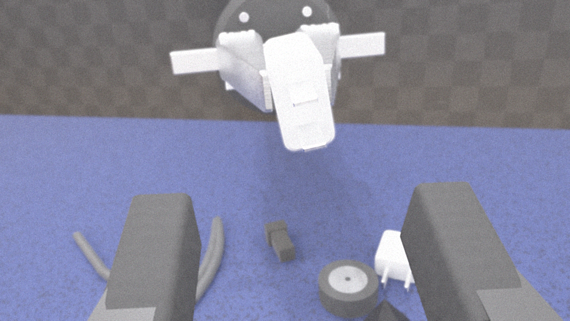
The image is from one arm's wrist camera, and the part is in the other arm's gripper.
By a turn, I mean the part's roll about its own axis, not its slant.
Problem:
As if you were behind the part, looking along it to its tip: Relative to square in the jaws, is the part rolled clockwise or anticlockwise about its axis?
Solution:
Clockwise
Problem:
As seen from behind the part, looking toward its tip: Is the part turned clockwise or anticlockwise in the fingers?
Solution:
Clockwise
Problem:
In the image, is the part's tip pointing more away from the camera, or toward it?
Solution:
Toward
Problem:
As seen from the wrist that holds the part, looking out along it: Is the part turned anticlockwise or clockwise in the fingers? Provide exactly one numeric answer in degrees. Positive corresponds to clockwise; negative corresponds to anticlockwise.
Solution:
7.7
